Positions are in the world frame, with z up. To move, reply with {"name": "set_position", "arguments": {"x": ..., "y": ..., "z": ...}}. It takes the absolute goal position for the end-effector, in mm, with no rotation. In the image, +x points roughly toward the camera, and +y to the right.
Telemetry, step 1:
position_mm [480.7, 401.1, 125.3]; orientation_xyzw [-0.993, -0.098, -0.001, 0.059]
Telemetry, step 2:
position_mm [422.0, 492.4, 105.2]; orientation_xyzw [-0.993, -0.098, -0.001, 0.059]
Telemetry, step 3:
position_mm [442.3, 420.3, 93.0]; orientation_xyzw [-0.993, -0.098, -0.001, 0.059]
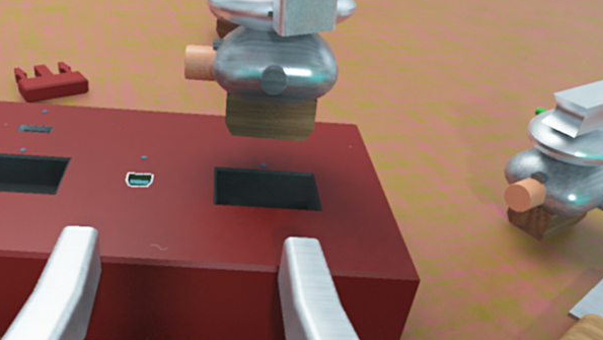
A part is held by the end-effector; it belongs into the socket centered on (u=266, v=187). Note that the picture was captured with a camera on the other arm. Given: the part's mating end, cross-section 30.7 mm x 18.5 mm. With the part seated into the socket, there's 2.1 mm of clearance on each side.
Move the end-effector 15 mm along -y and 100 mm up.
{"name": "set_position", "arguments": {"x": 442.3, "y": 405.3, "z": 193.0}}
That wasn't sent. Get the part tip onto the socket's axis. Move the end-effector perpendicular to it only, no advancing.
{"name": "set_position", "arguments": {"x": 458.5, "y": 420.0, "z": 93.0}}
